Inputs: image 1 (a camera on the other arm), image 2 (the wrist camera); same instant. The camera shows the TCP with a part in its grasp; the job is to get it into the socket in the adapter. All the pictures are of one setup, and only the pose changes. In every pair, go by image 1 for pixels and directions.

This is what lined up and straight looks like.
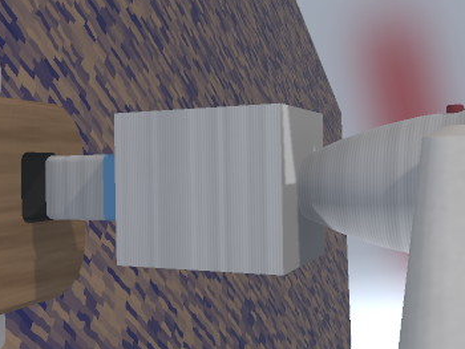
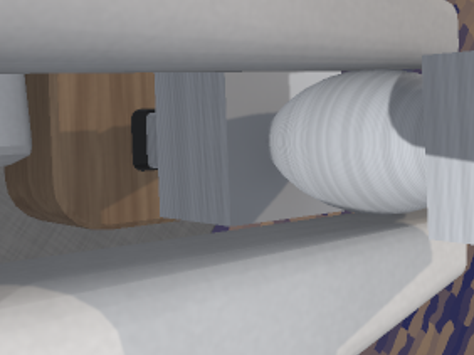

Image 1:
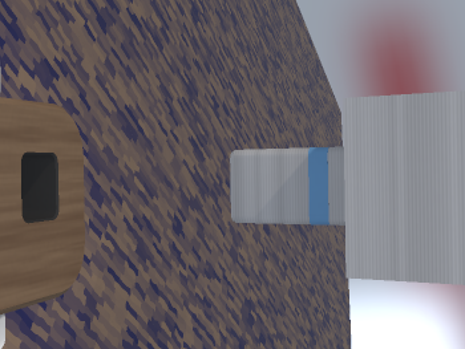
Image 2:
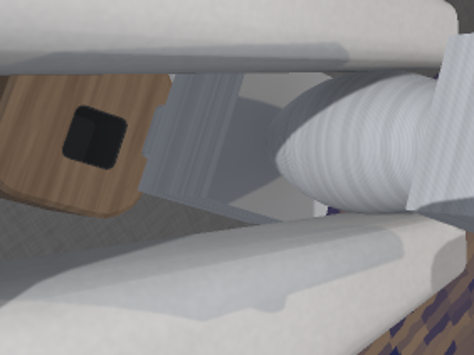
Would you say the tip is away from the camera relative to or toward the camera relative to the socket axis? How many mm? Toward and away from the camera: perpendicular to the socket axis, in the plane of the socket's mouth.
0.1 mm toward
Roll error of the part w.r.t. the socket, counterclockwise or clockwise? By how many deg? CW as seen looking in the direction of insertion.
0°
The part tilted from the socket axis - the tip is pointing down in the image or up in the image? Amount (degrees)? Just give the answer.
0°
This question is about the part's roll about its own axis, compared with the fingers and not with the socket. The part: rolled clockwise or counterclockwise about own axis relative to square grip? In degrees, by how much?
21° clockwise
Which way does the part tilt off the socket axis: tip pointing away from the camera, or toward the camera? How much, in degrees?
0°
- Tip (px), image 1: (241, 185)
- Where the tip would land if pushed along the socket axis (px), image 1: (40, 186)
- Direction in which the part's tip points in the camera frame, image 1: [-0.85, 0.01, 0.52]

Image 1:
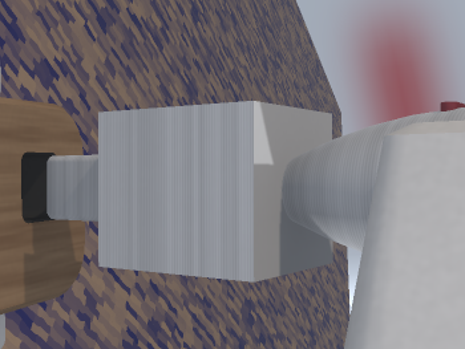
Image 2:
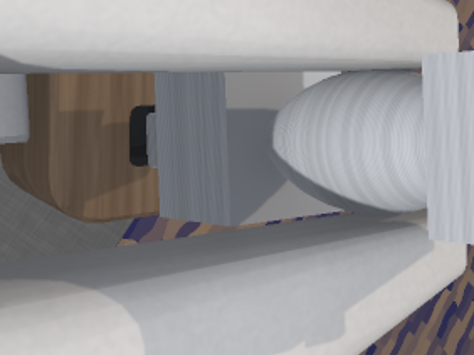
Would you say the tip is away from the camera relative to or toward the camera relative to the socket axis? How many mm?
0.0 mm
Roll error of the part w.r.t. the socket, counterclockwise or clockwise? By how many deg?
1° clockwise
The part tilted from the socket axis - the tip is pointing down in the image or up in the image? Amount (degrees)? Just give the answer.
1° up
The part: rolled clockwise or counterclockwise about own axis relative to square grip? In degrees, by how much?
0°
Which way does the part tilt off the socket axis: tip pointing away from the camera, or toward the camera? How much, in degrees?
10° away
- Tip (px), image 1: (66, 187)
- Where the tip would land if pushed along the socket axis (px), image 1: (40, 187)
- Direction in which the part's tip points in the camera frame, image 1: [-0.75, 0.00, 0.66]

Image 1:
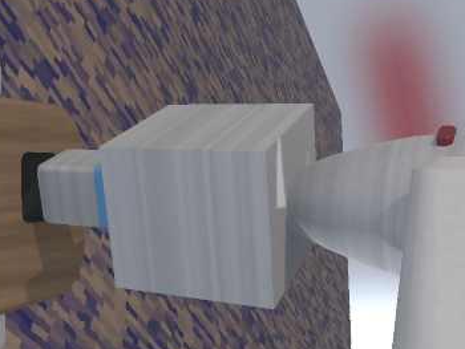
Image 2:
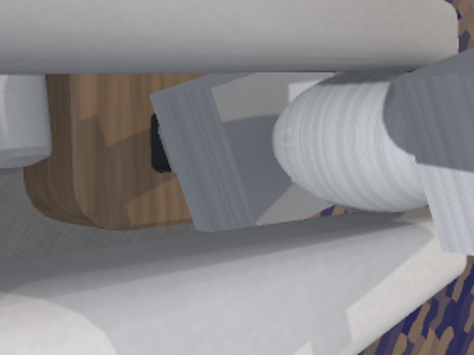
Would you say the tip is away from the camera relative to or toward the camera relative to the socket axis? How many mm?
0.2 mm away
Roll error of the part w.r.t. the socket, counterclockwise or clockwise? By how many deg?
17° counterclockwise
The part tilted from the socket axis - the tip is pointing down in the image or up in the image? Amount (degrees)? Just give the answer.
3° up
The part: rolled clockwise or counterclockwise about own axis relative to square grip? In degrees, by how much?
17° counterclockwise
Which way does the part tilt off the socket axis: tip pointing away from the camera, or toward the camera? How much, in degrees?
1° away
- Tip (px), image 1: (55, 185)
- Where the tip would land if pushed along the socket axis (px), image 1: (41, 185)
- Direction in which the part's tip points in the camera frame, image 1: [-0.84, -0.04, 0.53]

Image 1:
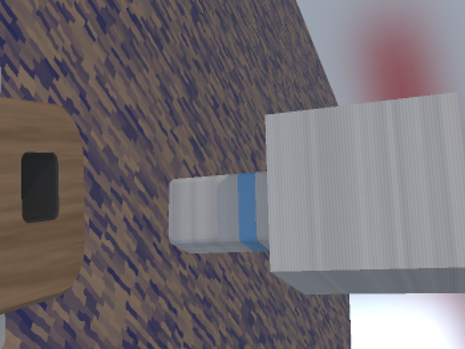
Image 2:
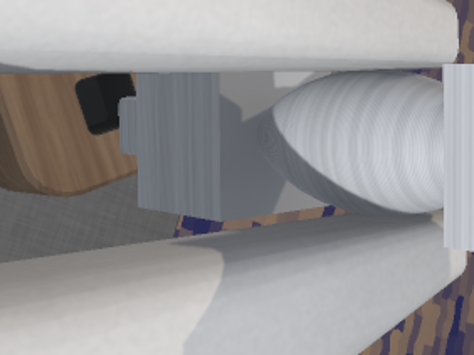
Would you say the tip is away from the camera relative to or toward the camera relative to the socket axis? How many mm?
2.8 mm away
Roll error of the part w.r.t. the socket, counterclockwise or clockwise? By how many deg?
16° clockwise
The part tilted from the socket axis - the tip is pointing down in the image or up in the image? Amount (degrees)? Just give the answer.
4° down
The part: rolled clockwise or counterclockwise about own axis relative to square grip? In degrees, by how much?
0°
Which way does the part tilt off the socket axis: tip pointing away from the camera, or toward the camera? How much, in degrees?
4° toward
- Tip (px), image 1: (179, 217)
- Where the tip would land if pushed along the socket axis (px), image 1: (51, 214)
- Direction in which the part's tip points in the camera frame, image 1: [-0.88, 0.09, 0.46]

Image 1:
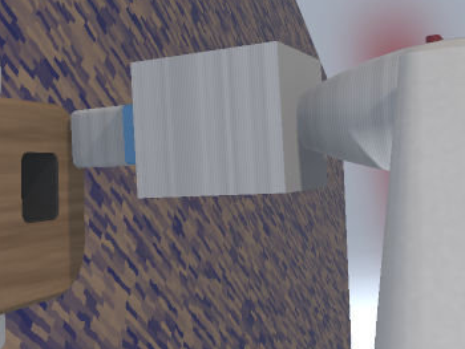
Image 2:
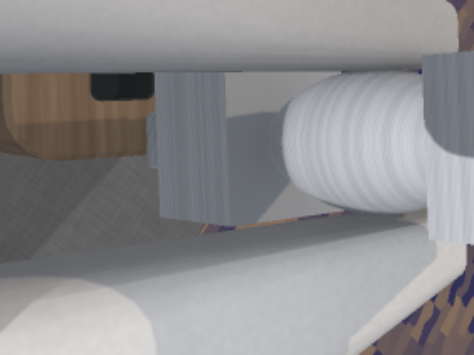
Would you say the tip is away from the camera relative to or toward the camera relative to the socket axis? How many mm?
10.2 mm away
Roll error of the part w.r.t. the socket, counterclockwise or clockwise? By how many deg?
0°
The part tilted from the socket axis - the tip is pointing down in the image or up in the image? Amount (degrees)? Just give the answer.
2° down
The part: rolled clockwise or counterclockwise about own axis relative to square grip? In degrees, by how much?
0°
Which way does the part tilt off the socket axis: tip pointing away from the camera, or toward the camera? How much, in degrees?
2° away
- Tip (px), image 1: (85, 139)
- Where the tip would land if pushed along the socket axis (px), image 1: (78, 140)
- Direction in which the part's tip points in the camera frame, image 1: [-0.83, 0.05, 0.55]
